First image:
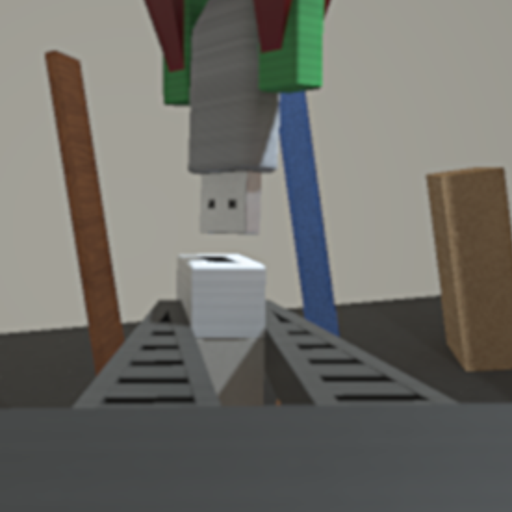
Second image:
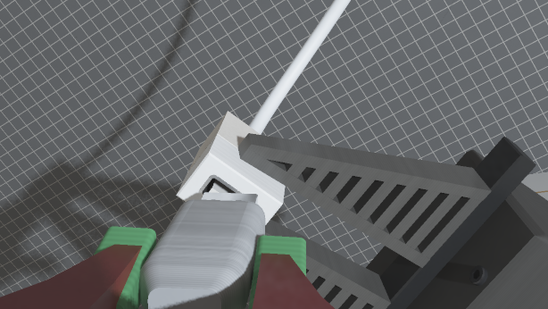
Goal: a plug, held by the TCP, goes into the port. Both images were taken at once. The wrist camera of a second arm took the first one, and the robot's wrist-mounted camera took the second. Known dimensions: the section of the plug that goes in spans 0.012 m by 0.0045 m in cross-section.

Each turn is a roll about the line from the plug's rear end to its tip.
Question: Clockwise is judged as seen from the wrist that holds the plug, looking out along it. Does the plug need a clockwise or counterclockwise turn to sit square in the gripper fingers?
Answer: clockwise
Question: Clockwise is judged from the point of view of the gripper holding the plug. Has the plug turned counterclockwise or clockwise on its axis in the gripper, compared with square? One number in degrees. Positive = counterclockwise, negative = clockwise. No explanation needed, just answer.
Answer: 3
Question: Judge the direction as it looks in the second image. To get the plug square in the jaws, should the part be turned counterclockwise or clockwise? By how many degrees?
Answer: clockwise, 3°
